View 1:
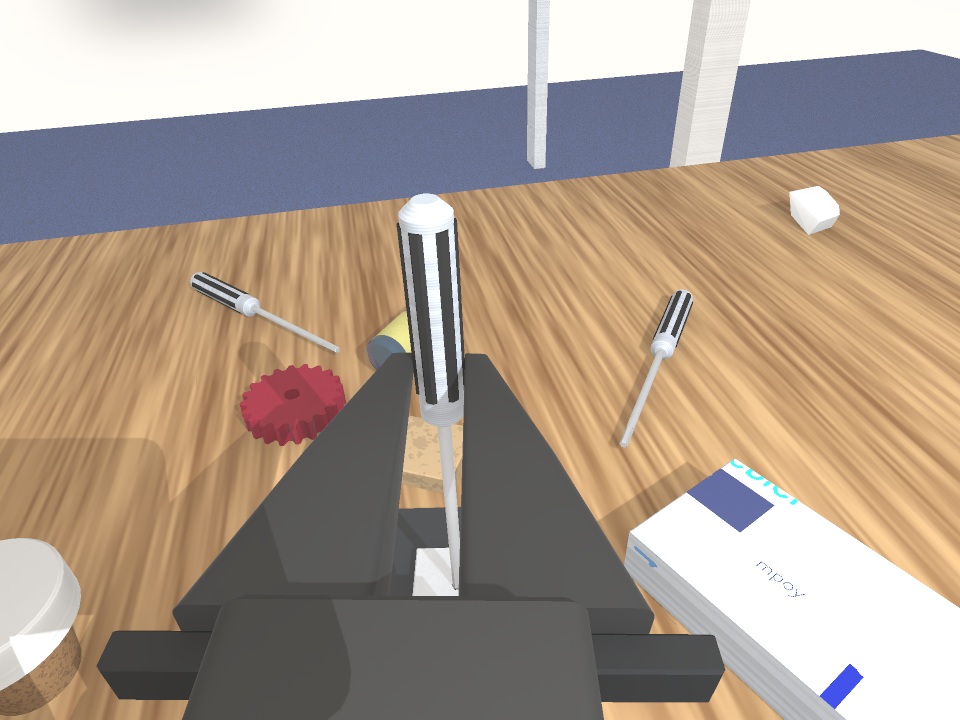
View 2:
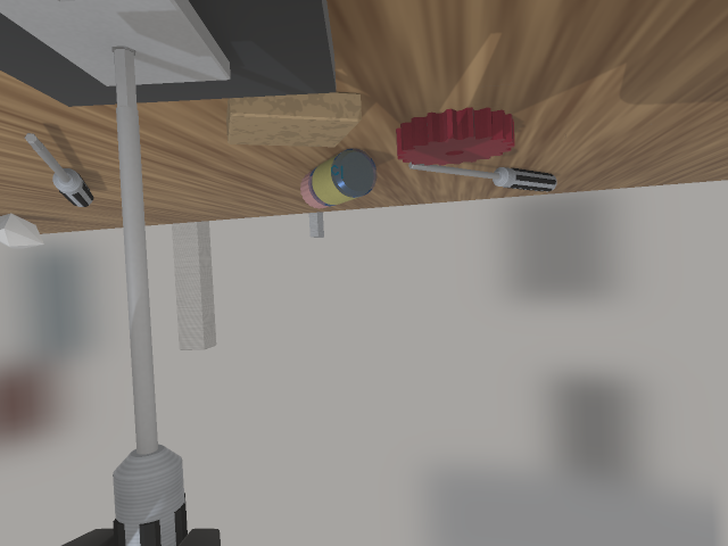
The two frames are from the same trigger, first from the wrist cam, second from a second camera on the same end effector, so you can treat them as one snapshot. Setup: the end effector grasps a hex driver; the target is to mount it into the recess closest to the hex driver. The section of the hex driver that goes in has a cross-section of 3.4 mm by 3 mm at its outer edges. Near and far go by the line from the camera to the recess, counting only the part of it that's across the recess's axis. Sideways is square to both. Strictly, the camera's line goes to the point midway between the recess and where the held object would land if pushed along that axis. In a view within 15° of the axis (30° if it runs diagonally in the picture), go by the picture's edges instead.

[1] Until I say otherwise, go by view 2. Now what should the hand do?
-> It's lined up and straight, so guide it straight in.
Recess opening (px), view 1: [458, 584]
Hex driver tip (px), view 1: [458, 584]
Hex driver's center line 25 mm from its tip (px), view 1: [453, 533]
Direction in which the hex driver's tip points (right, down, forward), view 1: [0.03, 0.80, 0.59]
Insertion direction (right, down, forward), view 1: [0.03, 0.80, 0.59]
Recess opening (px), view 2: [123, 51]
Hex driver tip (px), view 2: [123, 51]
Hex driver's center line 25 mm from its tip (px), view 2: [132, 196]
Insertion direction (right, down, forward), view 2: [-0.05, -1.00, -0.02]
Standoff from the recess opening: 0.2 mm
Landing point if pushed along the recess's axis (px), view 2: [123, 50]
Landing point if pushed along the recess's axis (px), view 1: [458, 584]
